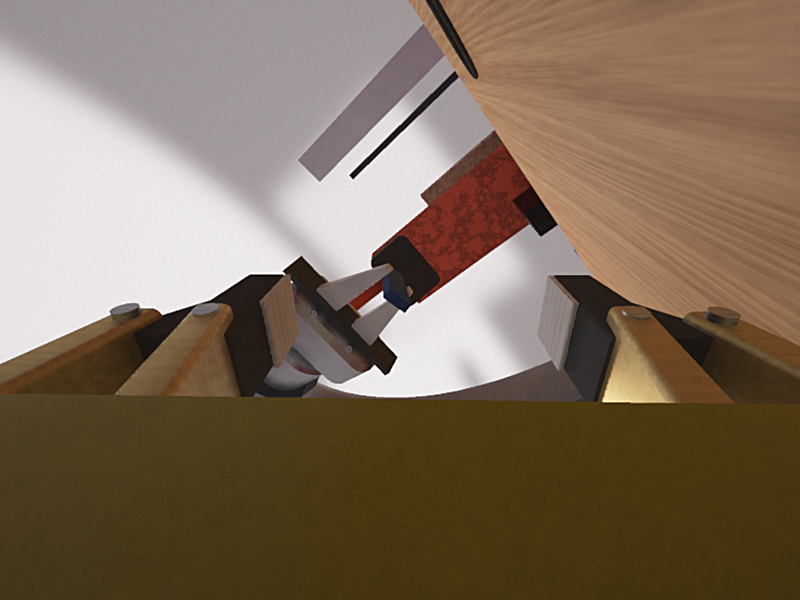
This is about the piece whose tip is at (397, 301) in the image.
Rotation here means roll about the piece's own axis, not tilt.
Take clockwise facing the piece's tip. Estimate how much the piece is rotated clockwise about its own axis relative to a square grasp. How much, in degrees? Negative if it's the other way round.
-12
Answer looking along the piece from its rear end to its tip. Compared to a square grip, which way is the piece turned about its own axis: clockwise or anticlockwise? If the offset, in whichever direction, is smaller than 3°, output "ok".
clockwise
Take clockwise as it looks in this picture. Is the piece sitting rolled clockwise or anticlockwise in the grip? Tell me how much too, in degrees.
12° anticlockwise
